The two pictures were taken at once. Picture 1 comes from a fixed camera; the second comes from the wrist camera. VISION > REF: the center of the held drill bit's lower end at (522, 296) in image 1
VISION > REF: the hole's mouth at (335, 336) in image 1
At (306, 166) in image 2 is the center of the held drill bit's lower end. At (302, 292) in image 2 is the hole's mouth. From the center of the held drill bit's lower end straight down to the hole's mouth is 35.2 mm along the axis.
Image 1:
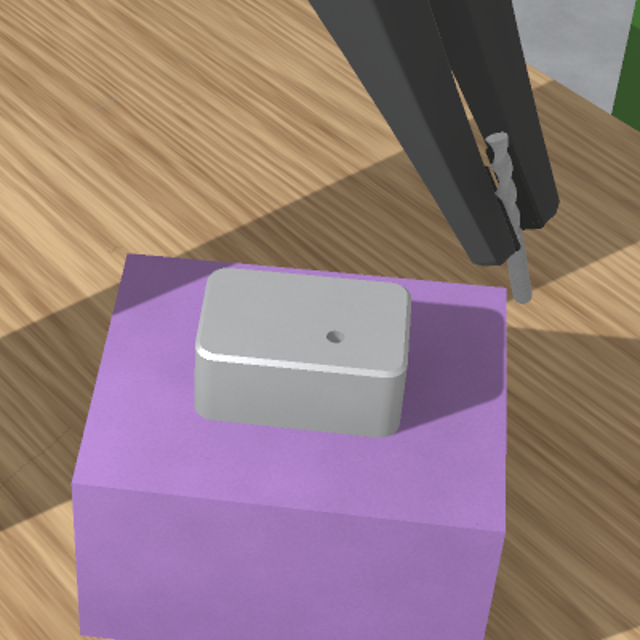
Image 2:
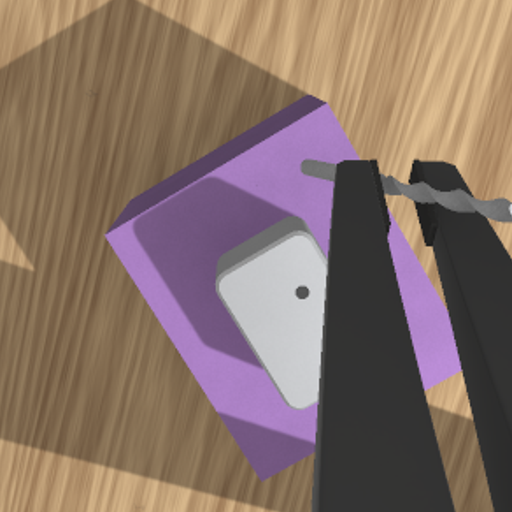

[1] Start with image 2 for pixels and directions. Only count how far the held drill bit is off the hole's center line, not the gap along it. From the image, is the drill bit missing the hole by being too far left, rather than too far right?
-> Yes
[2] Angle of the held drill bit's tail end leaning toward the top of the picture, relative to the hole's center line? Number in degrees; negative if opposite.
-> 1
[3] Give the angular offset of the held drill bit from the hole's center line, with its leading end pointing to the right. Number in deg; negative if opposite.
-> -25
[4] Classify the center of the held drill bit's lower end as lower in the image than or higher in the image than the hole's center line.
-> Higher
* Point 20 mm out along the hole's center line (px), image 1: (341, 272)
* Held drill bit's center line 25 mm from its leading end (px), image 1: (513, 240)
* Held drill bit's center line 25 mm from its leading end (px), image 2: (369, 180)
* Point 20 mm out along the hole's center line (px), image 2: (309, 316)
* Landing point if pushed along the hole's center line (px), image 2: (294, 148)
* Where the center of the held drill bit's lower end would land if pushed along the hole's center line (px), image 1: (500, 413)
